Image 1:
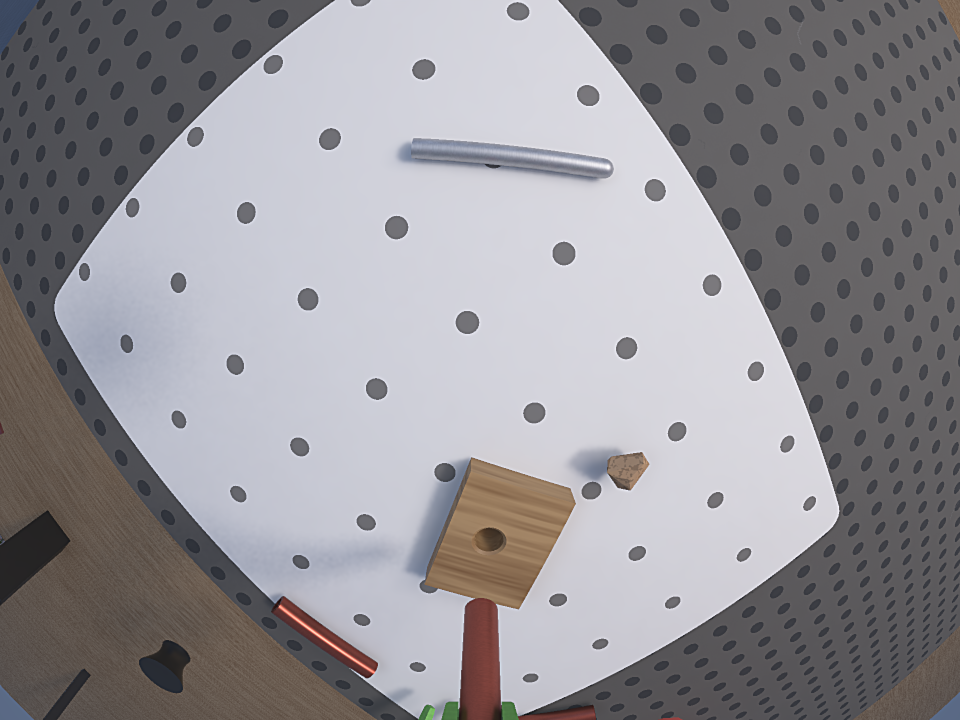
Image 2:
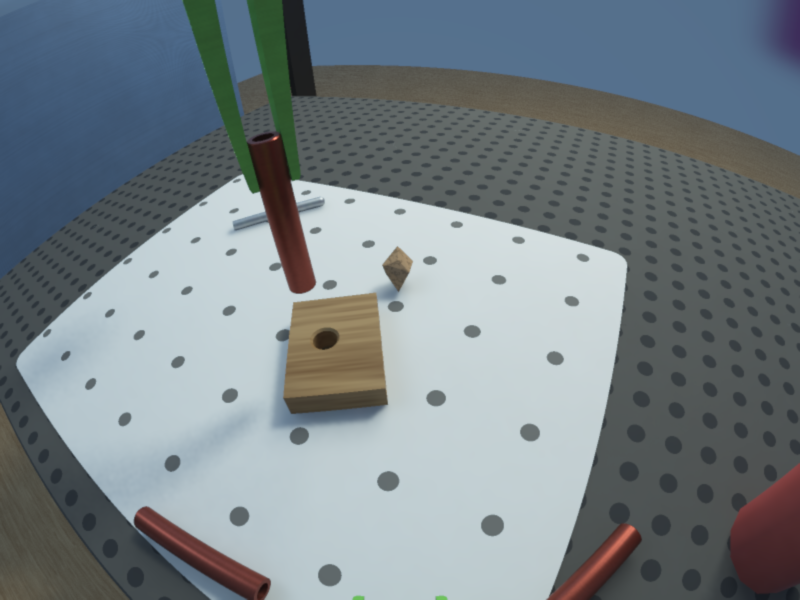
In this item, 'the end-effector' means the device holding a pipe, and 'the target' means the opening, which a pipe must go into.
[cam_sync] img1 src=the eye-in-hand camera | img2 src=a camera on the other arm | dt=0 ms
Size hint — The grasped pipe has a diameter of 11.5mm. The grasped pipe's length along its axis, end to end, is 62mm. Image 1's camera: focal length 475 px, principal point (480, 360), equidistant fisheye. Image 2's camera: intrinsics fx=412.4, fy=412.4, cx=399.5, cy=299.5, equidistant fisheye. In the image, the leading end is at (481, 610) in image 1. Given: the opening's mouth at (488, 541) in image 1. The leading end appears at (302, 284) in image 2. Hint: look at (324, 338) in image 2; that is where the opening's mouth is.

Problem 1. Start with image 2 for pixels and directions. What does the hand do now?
Move the pipe 3 mm right and 4 mm to the far side. Then slide it straight in.
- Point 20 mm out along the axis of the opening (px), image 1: (489, 571)
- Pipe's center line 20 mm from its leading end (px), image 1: (480, 651)
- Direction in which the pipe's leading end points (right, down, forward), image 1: [0.01, -0.21, 0.98]
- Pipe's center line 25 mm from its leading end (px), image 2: (287, 232)
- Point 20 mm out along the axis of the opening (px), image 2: (316, 308)
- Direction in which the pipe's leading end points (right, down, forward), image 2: [0.08, 0.74, 0.67]
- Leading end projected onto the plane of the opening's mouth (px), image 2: (320, 345)
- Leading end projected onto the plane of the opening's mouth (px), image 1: (480, 548)
